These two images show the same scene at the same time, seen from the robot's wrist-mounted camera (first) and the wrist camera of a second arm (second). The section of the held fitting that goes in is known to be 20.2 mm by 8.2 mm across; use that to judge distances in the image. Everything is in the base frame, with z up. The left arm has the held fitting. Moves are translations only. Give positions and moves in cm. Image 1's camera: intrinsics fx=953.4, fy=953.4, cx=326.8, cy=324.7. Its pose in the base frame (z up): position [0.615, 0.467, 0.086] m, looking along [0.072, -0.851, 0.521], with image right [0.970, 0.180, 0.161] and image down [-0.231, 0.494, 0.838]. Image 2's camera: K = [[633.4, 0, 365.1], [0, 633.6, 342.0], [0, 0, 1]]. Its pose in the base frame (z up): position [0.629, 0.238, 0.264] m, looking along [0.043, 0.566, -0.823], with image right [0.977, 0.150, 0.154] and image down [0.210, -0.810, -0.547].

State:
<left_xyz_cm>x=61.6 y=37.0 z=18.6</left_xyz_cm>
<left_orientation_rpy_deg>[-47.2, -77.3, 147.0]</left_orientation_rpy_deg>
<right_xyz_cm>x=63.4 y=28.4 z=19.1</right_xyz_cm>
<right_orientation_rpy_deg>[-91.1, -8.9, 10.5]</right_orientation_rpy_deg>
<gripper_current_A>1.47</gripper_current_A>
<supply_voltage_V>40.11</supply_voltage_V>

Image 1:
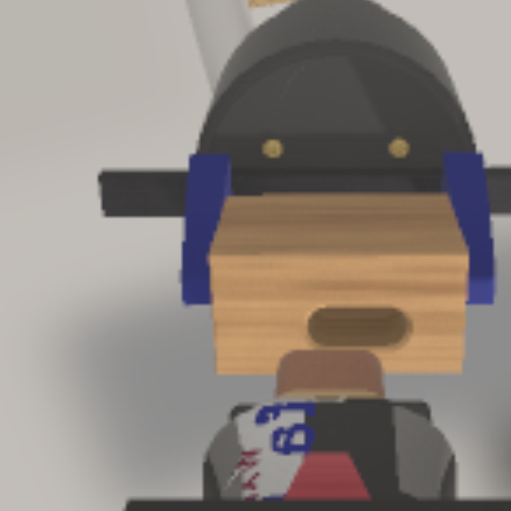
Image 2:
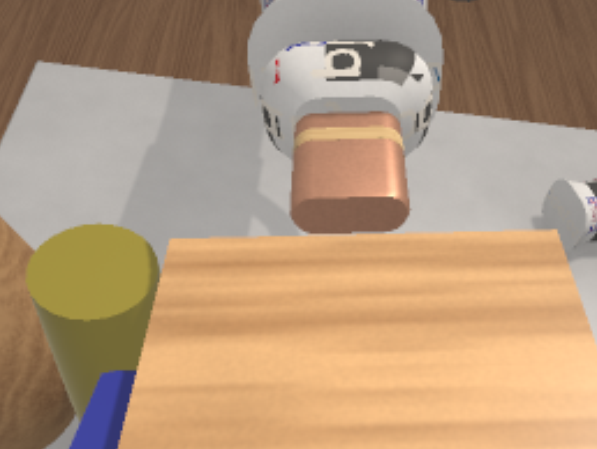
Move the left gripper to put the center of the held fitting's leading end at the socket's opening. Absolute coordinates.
x=62.4 y=35.4 z=18.9
